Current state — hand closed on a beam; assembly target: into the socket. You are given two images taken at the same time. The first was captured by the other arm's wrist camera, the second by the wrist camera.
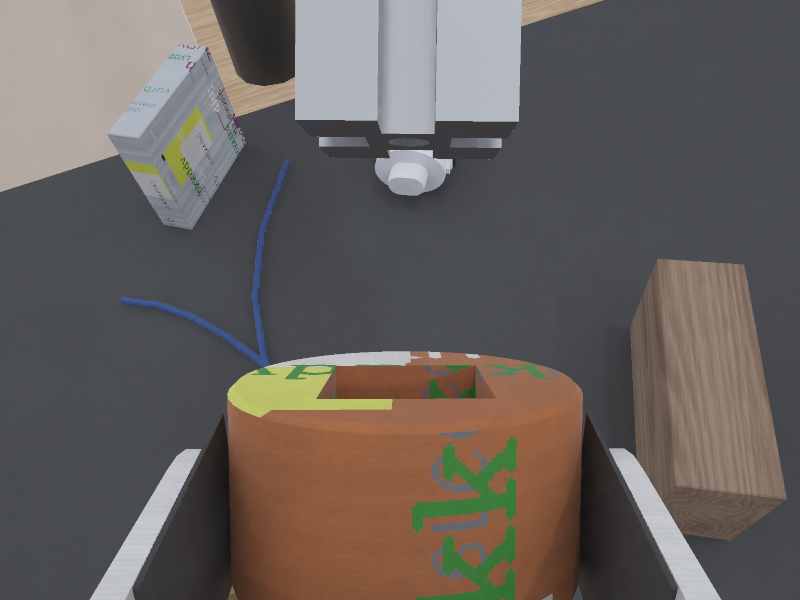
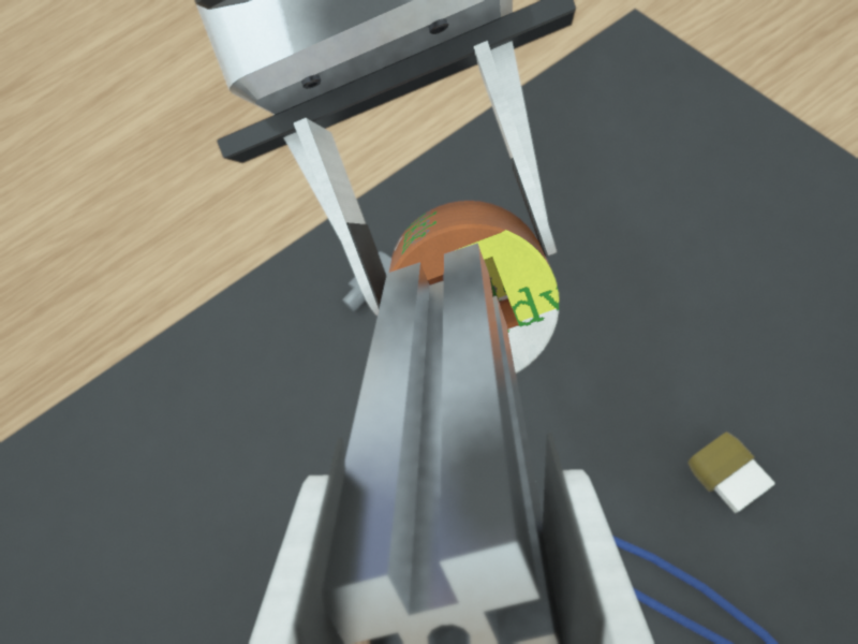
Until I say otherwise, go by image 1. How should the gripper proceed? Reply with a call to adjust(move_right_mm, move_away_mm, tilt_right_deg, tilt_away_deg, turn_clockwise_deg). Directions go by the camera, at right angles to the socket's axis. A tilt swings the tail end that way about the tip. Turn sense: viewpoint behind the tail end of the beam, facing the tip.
adjust(-0.4, 14.6, -1, -1, -2)

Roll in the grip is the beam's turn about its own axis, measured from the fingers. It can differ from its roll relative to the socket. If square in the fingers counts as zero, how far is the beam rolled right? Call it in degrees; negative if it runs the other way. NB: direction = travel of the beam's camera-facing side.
18

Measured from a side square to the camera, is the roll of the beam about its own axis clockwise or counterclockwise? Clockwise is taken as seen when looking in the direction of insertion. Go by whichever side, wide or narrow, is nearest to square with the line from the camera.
Clockwise
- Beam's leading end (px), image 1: (409, 142)
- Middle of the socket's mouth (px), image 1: (406, 380)
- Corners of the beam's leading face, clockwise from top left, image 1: (294, 119), (518, 121), (493, 159), (329, 157)
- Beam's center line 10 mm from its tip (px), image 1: (410, 45)
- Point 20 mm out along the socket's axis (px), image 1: (405, 228)
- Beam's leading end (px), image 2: (448, 299)
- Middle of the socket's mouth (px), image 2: (468, 305)
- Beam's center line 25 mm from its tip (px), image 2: (448, 356)
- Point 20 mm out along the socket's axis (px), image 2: (471, 339)
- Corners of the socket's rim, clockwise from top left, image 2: (416, 284), (492, 256), (519, 325), (445, 351)
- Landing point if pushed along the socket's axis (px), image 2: (447, 256)
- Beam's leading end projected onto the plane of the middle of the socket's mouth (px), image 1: (409, 407)

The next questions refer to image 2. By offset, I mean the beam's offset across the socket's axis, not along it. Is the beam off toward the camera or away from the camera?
toward the camera

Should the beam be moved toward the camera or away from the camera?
away from the camera
